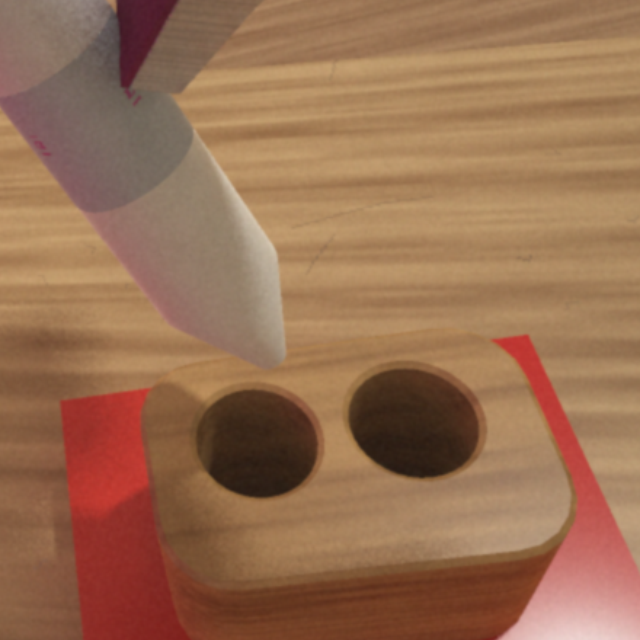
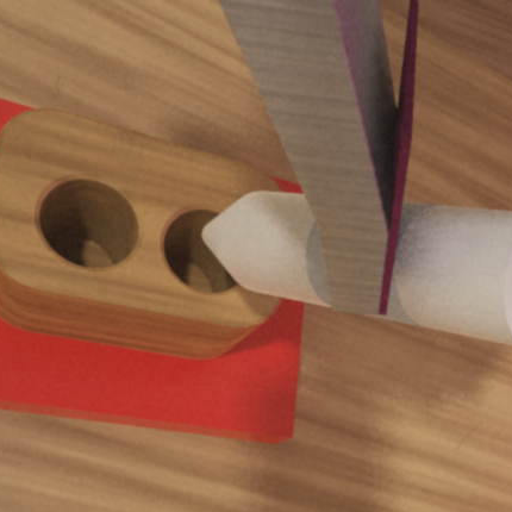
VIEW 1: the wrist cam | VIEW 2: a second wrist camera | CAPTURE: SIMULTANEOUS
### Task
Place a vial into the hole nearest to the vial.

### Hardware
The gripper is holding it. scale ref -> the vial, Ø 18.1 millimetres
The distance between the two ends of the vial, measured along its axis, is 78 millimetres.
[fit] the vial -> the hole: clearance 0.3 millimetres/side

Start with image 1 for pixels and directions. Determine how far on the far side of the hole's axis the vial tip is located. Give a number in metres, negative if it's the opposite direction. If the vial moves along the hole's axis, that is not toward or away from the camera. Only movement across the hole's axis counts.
0.004
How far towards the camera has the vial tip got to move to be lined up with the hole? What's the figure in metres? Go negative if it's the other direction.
0.004
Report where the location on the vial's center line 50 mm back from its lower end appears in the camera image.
(86, 100)
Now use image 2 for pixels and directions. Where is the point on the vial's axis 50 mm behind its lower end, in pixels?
(395, 261)
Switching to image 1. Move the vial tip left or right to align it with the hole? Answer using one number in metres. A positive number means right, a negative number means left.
-0.003
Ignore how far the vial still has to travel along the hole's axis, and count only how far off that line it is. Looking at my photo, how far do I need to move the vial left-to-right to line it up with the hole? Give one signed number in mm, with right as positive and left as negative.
-3 mm
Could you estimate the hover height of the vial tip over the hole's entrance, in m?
0.018 m
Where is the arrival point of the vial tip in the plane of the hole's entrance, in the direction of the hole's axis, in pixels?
(272, 415)
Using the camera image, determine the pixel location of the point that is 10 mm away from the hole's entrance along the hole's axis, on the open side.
(254, 408)
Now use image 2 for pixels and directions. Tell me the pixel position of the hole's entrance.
(209, 249)
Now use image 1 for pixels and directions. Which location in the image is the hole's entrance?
(255, 439)
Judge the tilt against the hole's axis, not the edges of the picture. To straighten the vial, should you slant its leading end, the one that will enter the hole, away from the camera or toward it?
away
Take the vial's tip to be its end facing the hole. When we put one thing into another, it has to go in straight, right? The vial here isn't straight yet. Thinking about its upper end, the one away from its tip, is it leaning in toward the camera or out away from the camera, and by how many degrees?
Out away from the camera, 14 degrees.
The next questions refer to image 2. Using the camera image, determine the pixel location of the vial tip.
(212, 234)
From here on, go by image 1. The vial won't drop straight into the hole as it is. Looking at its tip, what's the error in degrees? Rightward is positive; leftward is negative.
+26°
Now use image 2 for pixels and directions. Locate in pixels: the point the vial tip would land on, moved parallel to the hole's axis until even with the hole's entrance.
(191, 262)
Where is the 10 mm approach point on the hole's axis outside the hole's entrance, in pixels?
(221, 234)
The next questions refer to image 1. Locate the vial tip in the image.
(271, 357)
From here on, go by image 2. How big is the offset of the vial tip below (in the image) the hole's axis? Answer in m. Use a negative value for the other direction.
0.003
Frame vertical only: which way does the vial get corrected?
Toward the top
